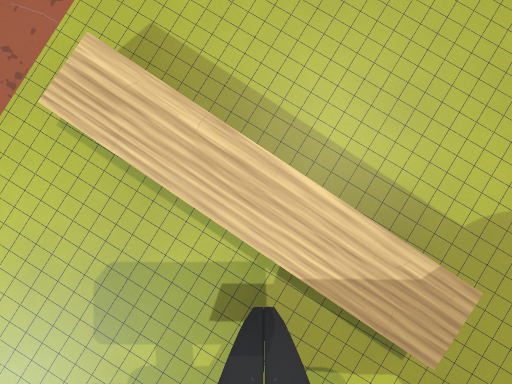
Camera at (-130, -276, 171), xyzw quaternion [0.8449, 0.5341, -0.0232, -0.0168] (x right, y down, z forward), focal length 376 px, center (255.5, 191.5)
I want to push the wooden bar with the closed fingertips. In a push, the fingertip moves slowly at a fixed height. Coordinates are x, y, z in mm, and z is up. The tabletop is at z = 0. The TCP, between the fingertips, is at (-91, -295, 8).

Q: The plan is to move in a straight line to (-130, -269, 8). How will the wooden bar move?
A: It slides, and turns counterclockwise by about 10° (seen from above).
